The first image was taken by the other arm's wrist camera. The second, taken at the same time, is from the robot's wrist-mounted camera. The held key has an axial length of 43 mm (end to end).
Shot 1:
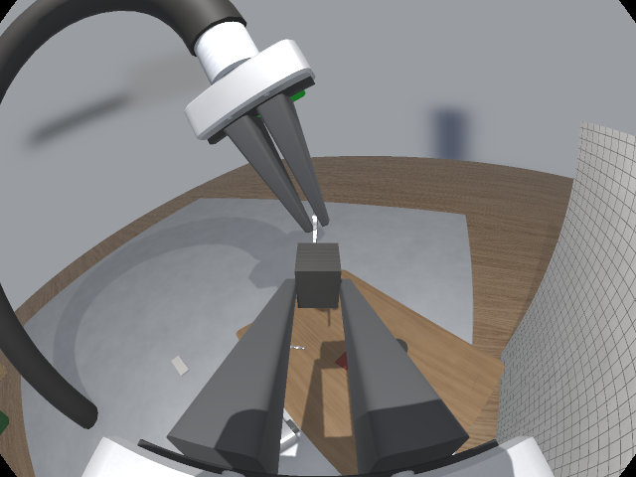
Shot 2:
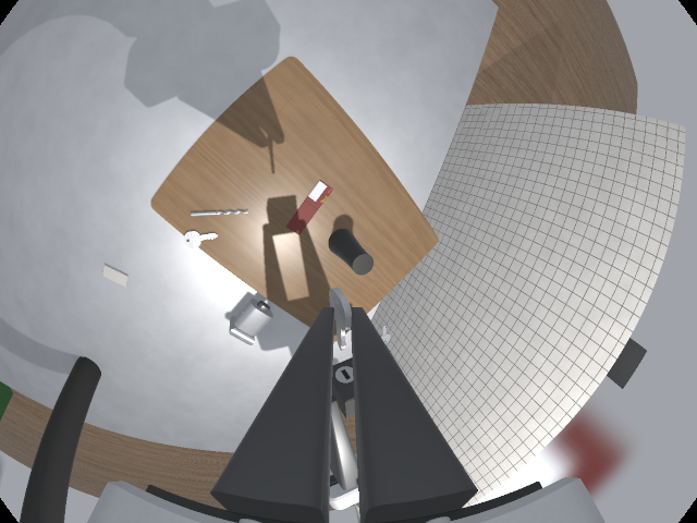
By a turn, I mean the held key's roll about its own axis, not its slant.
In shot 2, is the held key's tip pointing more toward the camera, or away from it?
away

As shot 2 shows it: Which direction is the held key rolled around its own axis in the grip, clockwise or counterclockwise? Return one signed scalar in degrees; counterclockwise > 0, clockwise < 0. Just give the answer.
25

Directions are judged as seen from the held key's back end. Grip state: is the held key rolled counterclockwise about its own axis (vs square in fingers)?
yes

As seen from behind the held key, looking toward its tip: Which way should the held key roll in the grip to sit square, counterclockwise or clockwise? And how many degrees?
25° clockwise
